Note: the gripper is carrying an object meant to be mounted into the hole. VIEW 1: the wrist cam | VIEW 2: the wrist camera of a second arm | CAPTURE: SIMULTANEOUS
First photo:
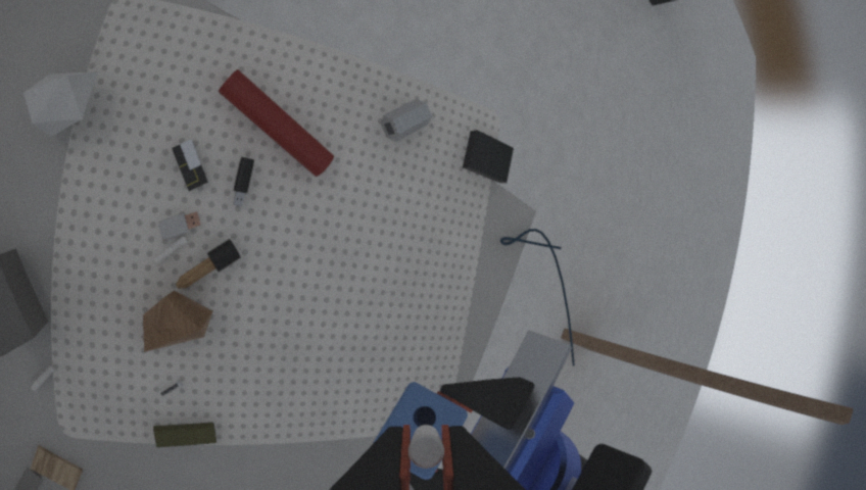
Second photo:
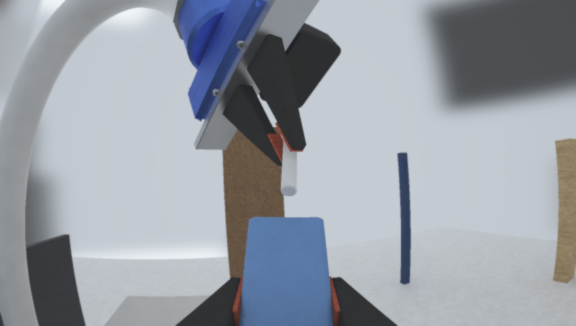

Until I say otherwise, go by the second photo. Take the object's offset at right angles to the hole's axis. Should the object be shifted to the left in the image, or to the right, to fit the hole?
It should be shifted to the right.
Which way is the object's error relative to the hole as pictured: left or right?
Left
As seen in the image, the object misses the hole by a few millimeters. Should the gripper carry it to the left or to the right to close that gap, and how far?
To the right, 3.3 mm
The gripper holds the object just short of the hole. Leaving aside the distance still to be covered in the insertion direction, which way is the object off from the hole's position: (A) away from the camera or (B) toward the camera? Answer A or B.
B
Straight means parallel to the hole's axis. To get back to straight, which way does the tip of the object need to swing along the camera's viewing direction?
Toward the camera
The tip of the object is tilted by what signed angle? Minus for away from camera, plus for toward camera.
-3°
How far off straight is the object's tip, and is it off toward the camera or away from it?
3°, away from the camera
